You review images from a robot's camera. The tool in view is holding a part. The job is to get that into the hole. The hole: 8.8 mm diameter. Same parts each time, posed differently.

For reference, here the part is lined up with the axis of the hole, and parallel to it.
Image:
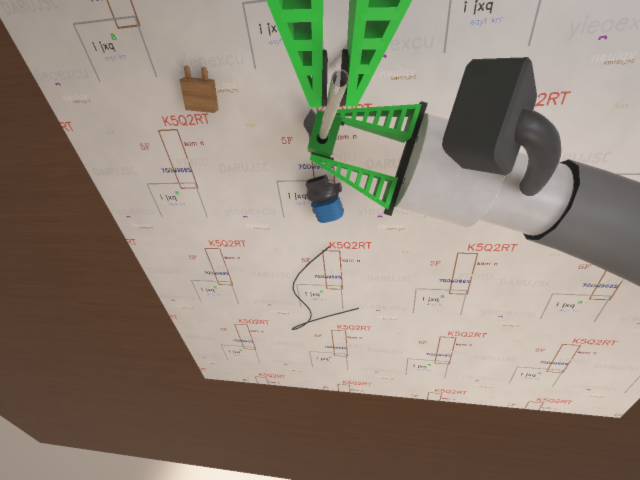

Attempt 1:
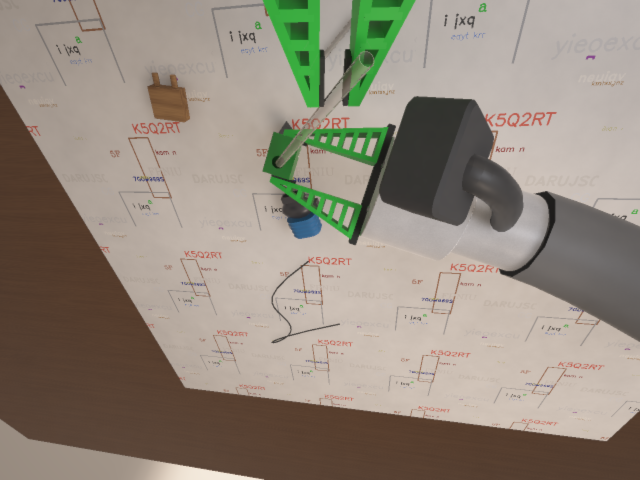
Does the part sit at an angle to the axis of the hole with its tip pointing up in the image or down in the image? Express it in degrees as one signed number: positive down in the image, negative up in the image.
12
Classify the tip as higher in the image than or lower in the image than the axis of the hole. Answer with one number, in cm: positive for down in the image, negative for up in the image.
0.10
